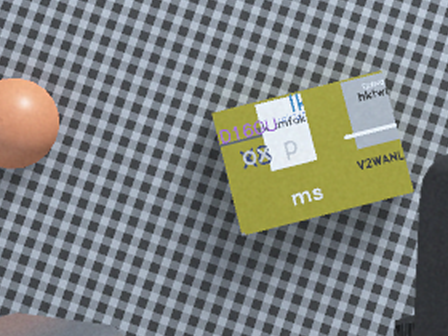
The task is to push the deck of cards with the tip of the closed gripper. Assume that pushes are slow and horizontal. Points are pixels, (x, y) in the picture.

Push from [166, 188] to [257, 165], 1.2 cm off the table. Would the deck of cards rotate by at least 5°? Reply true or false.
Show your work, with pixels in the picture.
In the picture, it goes mostly right.
The center of mass is at [311, 152].
The push's line passes through the center of mass.
Pushing right, through the center of mass, slides it with almost no turn.
Answer: false
